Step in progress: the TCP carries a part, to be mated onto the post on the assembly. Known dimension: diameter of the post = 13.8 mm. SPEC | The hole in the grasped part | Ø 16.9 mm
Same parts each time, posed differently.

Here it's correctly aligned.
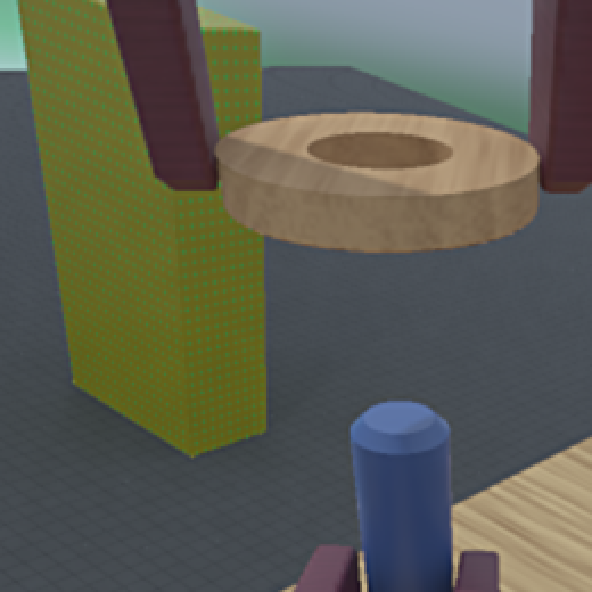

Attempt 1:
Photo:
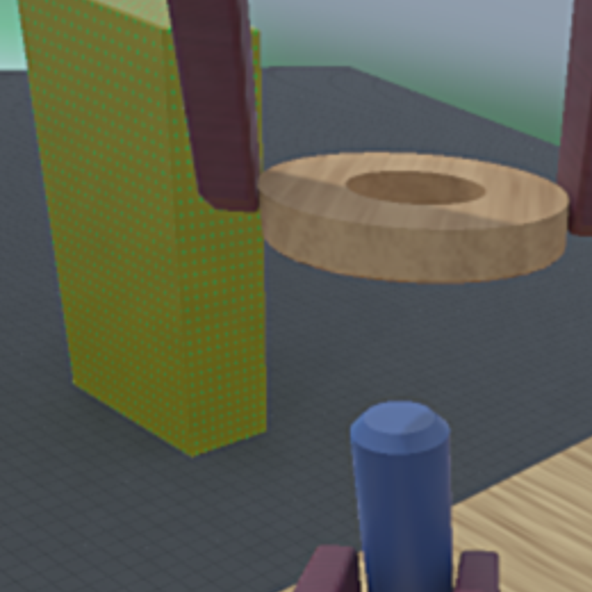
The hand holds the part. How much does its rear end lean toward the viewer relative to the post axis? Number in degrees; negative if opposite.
-2
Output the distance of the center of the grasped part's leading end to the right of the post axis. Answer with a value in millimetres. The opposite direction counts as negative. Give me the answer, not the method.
3.7
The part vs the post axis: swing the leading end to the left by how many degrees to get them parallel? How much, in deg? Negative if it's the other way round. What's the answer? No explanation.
-2

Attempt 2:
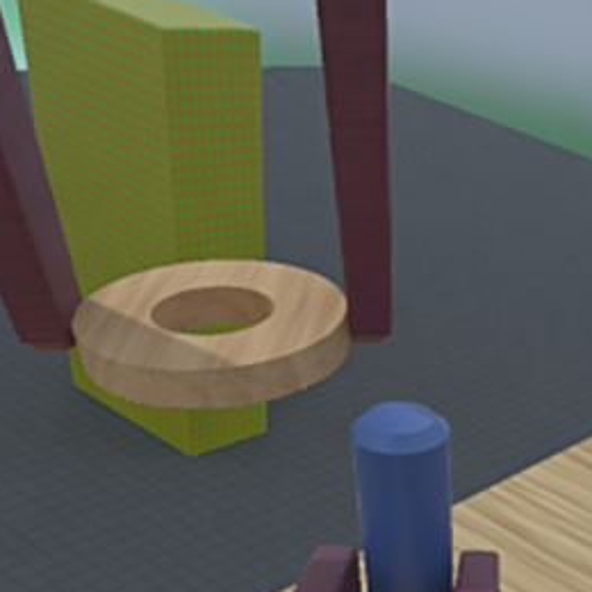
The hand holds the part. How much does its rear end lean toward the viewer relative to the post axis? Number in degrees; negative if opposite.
2
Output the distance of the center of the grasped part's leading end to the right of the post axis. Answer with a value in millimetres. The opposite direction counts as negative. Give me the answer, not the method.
-23.2
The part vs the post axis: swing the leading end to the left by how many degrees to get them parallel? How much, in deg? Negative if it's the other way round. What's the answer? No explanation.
1

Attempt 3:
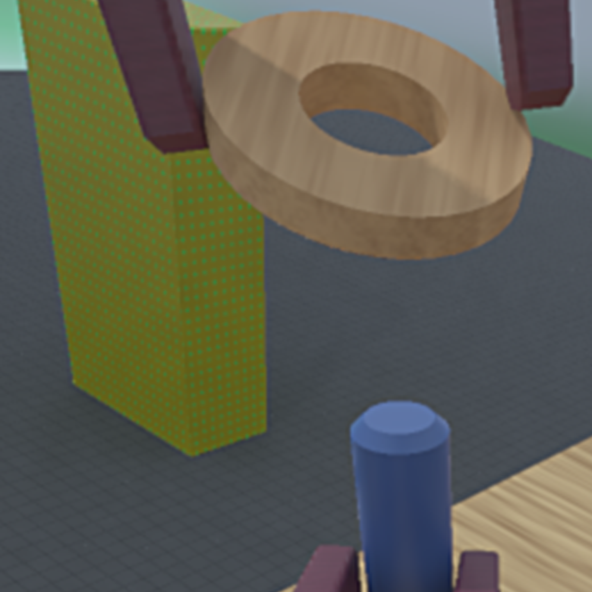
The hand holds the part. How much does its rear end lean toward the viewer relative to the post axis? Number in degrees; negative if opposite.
21
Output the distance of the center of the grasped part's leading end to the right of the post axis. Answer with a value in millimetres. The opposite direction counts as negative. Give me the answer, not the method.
-1.3
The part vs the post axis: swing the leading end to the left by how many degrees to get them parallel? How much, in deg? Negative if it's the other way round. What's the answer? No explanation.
-9

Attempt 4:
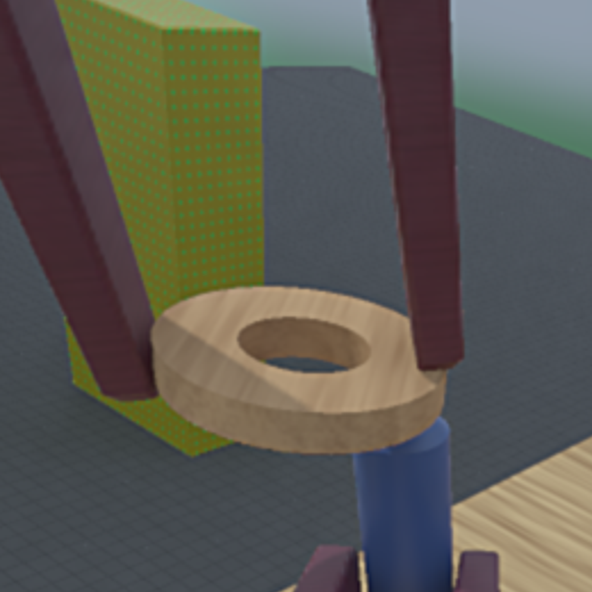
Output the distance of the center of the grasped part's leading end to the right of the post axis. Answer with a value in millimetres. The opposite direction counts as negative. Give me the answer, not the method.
-12.1
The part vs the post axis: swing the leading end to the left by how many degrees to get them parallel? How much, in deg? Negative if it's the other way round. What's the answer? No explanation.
-7

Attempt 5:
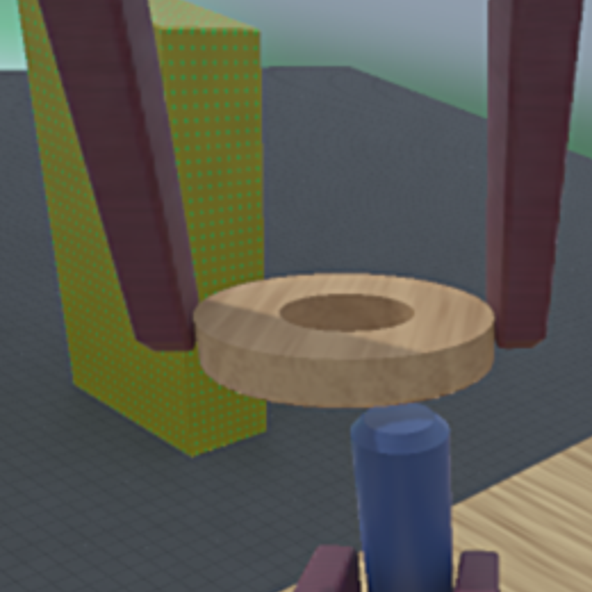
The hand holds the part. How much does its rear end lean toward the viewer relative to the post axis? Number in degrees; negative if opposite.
-5
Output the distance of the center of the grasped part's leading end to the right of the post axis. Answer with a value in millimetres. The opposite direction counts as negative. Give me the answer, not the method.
-5.7
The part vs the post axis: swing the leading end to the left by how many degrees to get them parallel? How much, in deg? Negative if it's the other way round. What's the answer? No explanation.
-1

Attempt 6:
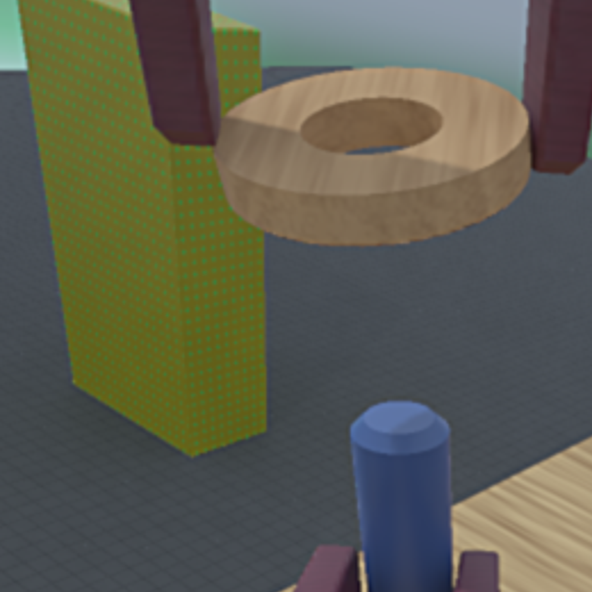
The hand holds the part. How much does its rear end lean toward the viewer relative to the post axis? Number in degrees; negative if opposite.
8
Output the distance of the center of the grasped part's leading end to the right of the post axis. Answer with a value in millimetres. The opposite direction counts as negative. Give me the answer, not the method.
-0.3
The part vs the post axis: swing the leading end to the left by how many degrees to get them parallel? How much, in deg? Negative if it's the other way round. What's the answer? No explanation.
5

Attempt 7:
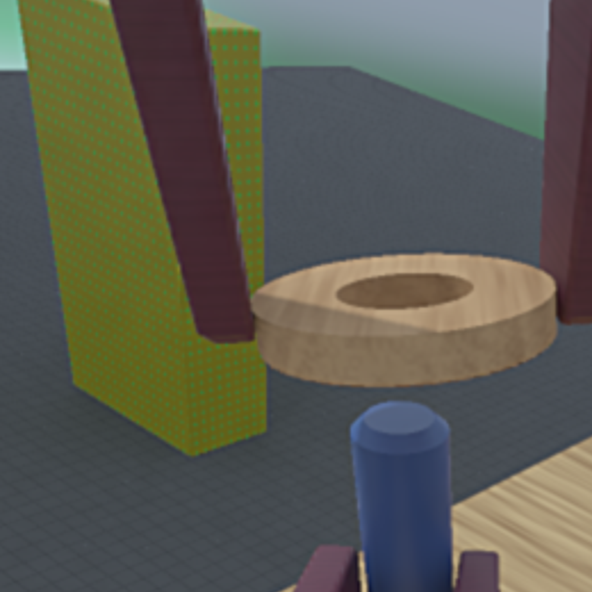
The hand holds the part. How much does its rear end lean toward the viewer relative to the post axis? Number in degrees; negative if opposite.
-6
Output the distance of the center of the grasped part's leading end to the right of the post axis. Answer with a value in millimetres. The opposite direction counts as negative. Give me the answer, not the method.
2.1
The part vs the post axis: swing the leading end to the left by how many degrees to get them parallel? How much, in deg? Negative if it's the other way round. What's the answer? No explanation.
3
